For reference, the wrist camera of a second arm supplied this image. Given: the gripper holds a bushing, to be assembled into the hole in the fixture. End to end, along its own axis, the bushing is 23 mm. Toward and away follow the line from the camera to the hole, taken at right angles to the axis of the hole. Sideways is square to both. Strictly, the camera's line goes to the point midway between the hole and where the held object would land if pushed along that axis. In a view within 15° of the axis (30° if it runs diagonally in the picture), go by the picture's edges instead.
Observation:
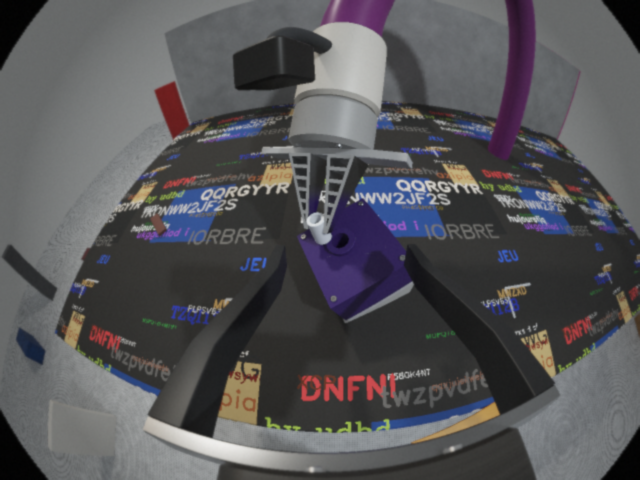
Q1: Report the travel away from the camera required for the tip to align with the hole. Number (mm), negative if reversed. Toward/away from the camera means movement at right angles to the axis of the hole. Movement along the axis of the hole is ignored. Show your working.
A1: Tip at (323,237), hole at (340,240)
Gap along the axis ≈ 1.1 mm
Pushed straight in, it lands at (323,238)
Its miss has a component of 10.5 px farther from the camera
Scale that way ≈ 0.97 px/mm
Offset = 10.5 / 0.97 = 10.8 mm
Final answer: -10.8
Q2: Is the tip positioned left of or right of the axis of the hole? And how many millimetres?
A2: 11.0 mm left
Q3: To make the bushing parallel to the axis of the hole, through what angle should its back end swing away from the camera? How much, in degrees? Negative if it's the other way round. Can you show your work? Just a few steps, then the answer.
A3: If it were straight, the bushing would be seen about 37° from end-on
It's seen about 41° from end-on
Its back end leans 41 - 37 = 4° farther from the camera, so its tip points closer to the camera
Final answer: -4
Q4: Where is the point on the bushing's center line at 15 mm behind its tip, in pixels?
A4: (318,226)
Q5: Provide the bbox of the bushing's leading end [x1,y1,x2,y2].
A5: [314, 230, 331, 244]
